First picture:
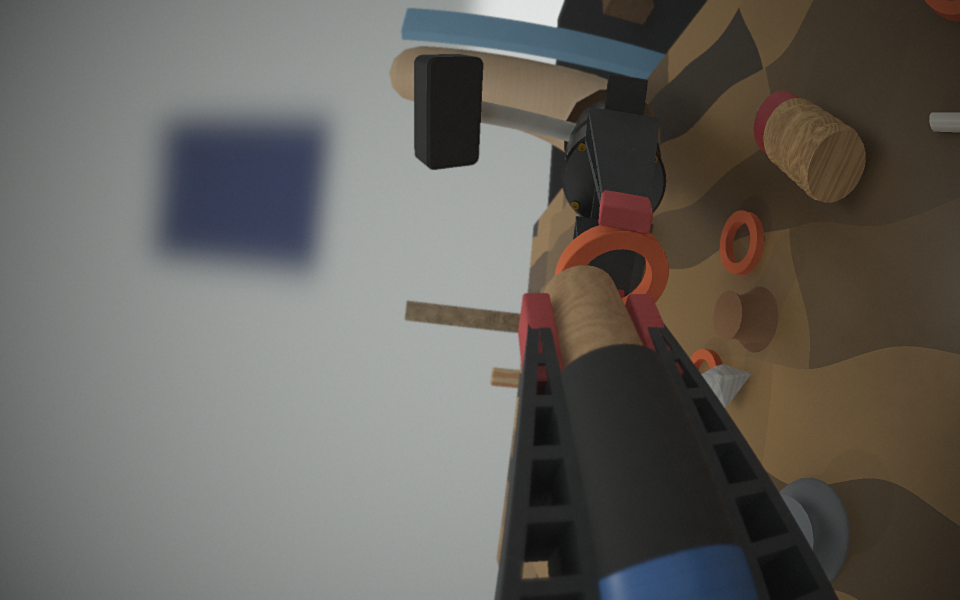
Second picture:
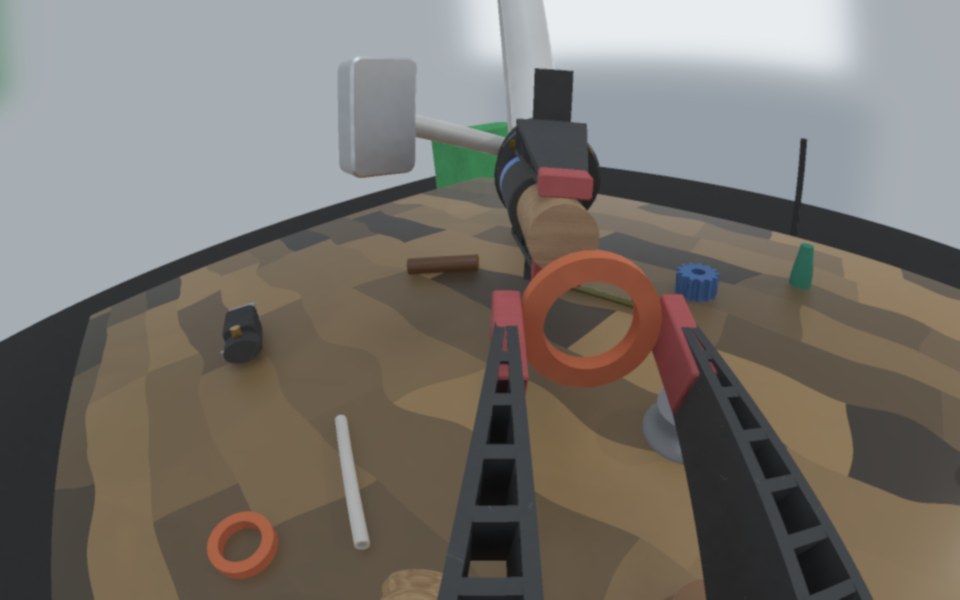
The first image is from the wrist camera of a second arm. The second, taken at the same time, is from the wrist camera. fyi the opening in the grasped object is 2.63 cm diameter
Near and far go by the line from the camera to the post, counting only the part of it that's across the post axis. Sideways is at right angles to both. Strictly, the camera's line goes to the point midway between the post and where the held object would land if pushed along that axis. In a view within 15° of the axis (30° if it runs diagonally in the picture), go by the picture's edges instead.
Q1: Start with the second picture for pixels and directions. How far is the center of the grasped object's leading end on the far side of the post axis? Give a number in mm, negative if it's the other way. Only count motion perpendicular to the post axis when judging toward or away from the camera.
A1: 17.2

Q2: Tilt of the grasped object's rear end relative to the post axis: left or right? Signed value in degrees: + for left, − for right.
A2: 2

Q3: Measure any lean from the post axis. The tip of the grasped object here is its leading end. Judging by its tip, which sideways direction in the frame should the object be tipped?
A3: Left

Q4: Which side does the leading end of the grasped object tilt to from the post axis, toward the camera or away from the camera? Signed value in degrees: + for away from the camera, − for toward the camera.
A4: 2

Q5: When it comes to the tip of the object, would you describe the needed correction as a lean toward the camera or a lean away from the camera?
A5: Toward
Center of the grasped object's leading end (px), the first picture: [615, 282]
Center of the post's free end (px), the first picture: [579, 297]
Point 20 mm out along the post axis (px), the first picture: [567, 262]
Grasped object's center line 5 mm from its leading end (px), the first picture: [611, 274]
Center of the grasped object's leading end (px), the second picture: [588, 317]
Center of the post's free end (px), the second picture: [564, 239]
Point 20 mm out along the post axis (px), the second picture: [578, 264]
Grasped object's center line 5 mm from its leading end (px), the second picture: [591, 325]
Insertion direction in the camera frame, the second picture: [-0.01, -0.43, 0.90]
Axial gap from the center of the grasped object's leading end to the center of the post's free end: 16.6 mm
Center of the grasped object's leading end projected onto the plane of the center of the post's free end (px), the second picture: [576, 292]
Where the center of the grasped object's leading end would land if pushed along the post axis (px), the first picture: [629, 312]
